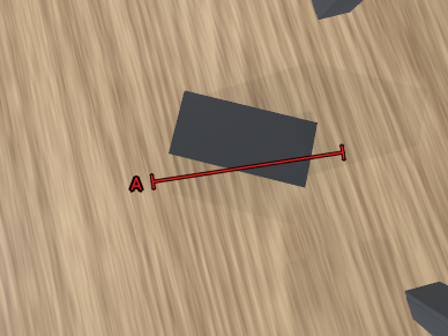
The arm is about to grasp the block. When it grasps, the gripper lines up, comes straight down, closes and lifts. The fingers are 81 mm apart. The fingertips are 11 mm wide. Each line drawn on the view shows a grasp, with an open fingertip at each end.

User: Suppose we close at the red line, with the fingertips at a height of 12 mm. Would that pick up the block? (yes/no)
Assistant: no
